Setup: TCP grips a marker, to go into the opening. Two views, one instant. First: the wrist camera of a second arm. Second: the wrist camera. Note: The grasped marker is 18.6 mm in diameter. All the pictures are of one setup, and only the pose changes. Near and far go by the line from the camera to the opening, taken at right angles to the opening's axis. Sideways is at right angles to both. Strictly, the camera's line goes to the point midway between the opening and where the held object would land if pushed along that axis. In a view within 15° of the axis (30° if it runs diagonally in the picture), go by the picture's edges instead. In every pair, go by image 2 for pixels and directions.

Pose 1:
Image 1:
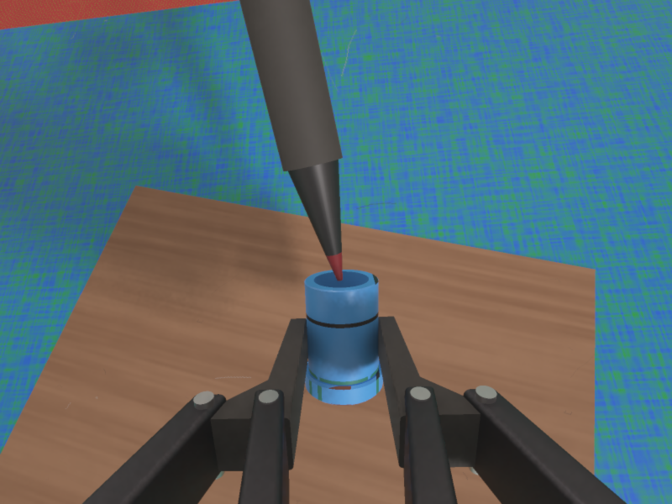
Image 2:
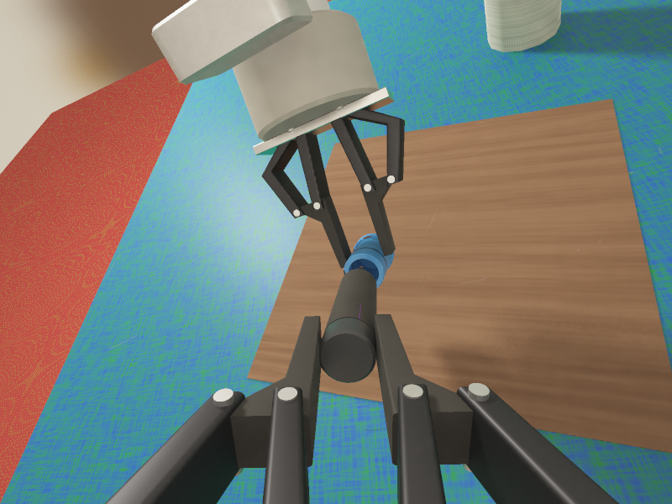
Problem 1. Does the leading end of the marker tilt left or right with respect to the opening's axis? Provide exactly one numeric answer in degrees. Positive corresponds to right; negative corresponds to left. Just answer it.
-5
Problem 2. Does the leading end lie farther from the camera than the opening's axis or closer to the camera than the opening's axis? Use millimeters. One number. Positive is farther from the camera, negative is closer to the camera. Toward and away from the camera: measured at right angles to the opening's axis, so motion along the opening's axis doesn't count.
-3
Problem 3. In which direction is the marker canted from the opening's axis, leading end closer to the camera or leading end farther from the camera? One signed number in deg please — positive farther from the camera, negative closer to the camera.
10
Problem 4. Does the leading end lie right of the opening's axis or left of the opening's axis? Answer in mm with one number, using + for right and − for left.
-3
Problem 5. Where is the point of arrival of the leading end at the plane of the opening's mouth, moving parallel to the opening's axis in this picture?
(361, 266)
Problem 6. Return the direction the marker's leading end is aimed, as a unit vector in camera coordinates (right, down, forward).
[0.11, -0.21, 0.97]

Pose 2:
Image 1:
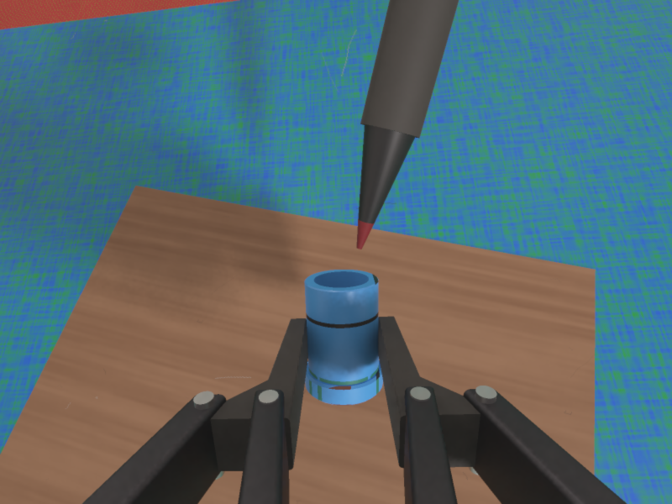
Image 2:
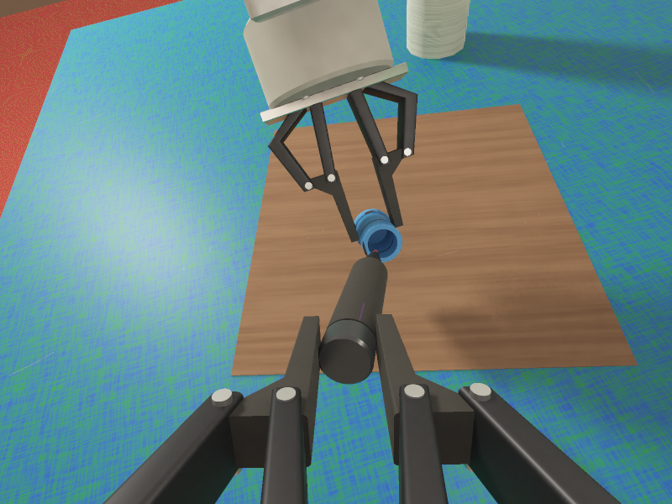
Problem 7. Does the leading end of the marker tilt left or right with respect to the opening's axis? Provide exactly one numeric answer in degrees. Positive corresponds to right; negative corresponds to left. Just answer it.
15
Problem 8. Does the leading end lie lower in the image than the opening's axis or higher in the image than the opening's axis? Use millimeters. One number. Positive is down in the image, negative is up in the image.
1
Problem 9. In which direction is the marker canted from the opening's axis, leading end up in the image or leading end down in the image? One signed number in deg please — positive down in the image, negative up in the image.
0
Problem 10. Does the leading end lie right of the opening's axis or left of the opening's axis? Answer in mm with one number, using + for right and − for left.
-6
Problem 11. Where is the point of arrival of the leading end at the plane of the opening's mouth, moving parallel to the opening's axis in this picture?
(372, 245)
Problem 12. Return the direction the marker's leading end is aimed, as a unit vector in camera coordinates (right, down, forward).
[0.19, -0.31, 0.93]

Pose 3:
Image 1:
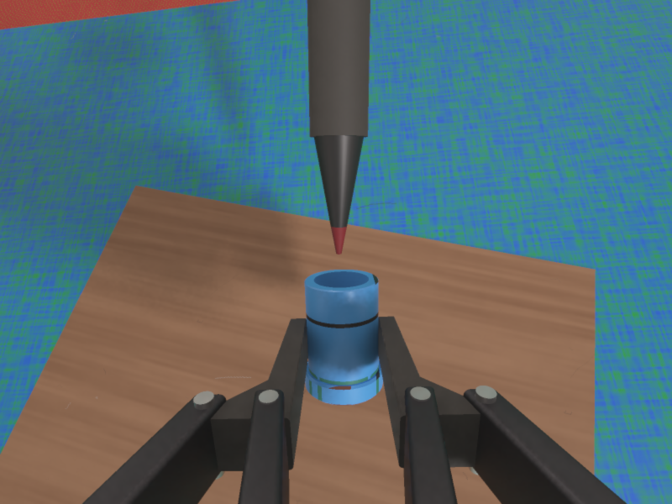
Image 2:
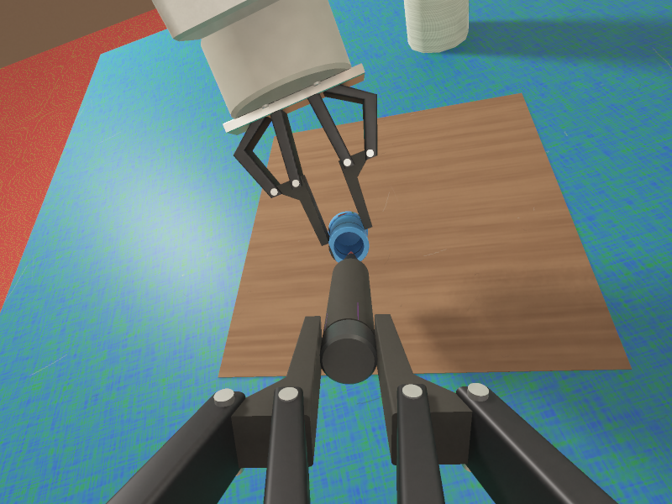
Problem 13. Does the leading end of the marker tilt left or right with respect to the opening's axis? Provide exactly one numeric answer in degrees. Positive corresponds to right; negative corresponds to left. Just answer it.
2
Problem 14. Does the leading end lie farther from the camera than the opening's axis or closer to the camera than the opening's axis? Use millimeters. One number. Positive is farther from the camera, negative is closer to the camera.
1
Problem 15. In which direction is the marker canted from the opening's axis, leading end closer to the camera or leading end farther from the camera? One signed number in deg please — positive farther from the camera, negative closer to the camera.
1
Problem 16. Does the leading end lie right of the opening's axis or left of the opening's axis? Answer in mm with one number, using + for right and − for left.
1
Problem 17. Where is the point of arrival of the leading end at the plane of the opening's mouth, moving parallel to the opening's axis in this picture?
(350, 248)
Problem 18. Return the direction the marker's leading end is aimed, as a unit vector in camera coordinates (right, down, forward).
[0.05, -0.30, 0.95]

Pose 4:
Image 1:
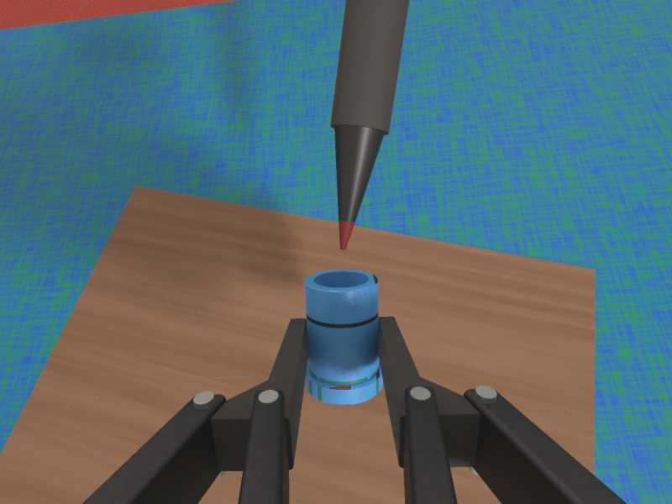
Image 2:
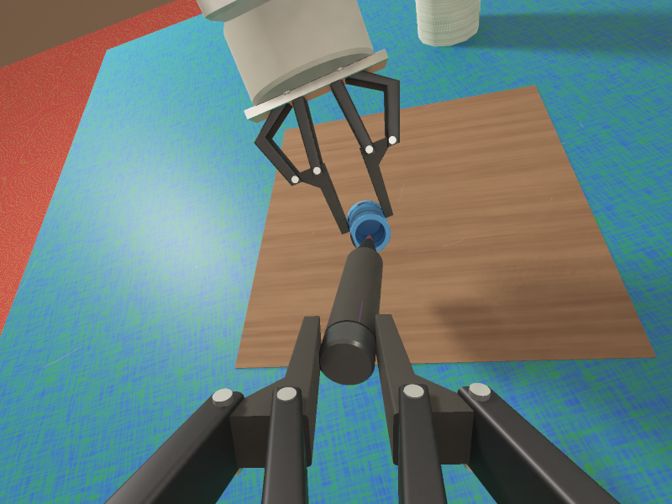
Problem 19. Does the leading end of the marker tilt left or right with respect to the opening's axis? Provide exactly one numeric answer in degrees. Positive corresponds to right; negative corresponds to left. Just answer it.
9
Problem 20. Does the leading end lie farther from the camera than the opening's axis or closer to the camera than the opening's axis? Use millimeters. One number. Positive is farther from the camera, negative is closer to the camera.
-2
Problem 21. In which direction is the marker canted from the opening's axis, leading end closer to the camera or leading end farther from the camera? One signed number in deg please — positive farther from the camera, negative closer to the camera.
-3
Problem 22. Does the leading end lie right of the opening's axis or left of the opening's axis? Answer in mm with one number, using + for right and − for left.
-1
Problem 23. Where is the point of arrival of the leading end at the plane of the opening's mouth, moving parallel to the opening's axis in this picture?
(368, 231)
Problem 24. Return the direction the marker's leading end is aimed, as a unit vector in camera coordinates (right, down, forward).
[0.15, -0.40, 0.91]

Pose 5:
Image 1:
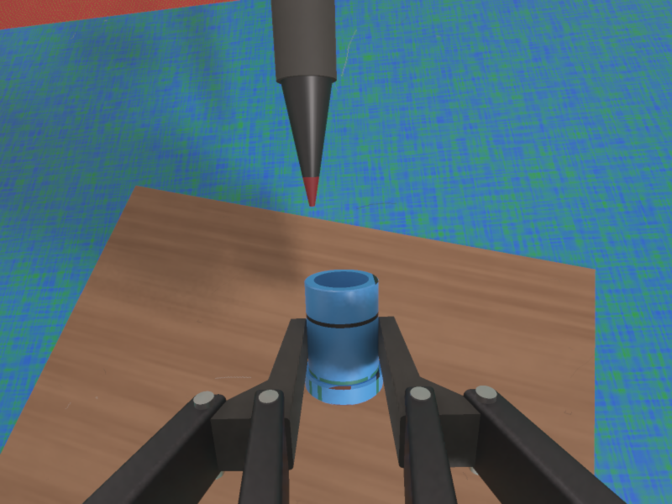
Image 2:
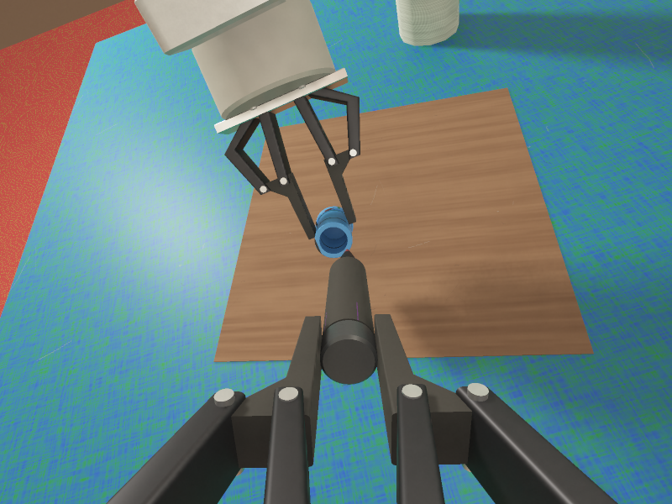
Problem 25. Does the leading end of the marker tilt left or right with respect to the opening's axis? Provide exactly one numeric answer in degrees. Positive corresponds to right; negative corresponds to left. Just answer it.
1
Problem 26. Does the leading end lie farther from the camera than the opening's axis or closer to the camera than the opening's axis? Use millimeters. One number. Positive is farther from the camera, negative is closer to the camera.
-2
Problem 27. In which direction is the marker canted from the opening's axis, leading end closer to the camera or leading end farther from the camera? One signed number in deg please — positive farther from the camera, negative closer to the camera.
2
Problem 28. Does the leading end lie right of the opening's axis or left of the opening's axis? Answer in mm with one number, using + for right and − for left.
9
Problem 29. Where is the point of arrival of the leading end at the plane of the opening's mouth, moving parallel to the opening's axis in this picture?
(346, 237)
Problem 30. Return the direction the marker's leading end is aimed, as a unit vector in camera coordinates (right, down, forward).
[0.03, -0.31, 0.95]

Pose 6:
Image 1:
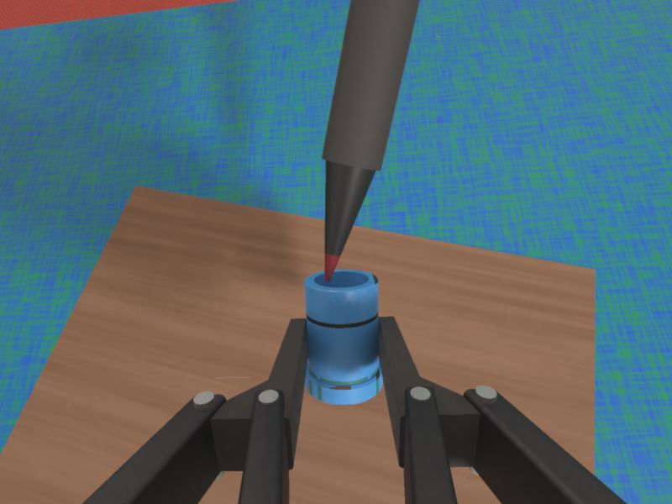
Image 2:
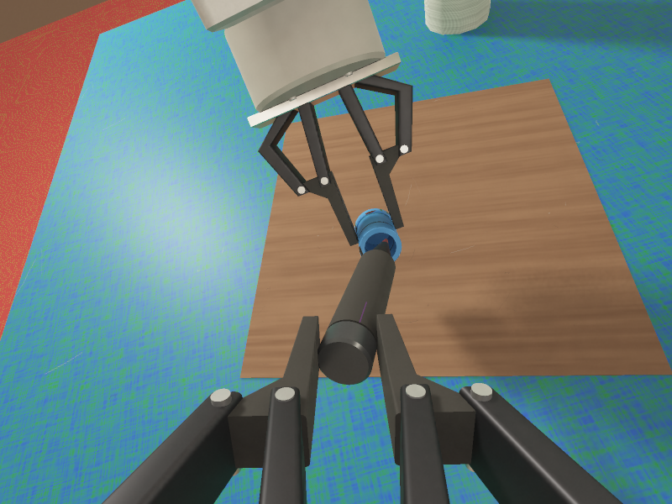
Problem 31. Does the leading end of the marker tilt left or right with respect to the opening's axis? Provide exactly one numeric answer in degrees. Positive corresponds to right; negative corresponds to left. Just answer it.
13
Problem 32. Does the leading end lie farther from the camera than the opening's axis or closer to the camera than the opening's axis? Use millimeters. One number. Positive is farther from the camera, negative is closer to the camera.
-4
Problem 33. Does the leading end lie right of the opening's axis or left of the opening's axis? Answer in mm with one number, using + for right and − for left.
5
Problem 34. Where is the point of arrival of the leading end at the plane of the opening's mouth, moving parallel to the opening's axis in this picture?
(385, 239)
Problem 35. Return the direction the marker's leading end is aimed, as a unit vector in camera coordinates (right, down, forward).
[0.24, -0.38, 0.90]
